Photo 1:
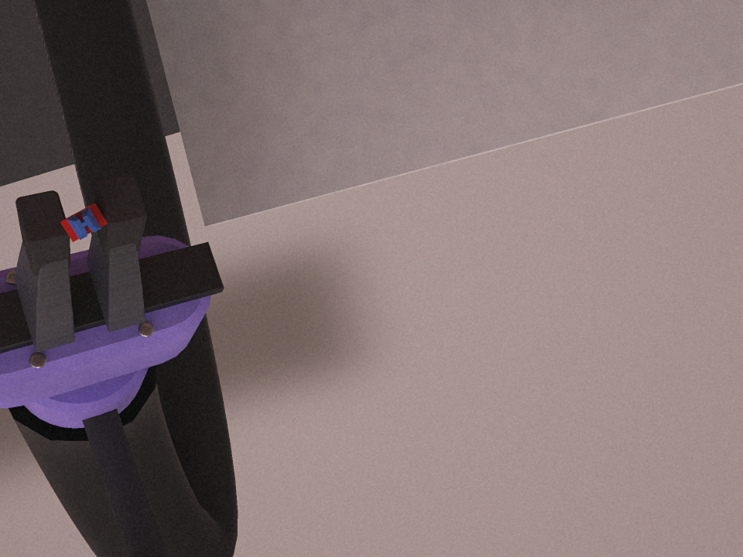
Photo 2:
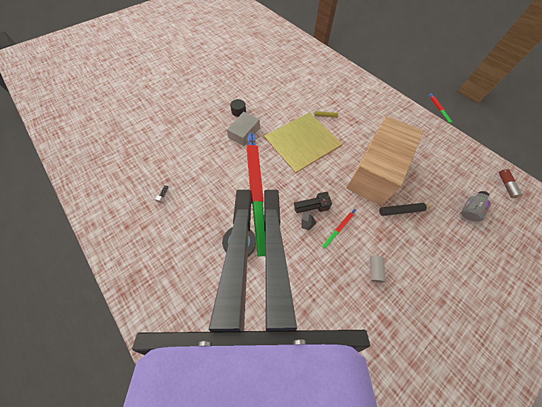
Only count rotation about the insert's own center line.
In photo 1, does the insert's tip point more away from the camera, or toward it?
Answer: toward
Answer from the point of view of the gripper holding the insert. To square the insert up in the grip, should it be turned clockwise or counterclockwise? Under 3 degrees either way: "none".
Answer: counterclockwise
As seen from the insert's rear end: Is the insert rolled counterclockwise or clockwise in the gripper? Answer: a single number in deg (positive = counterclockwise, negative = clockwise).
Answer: -16
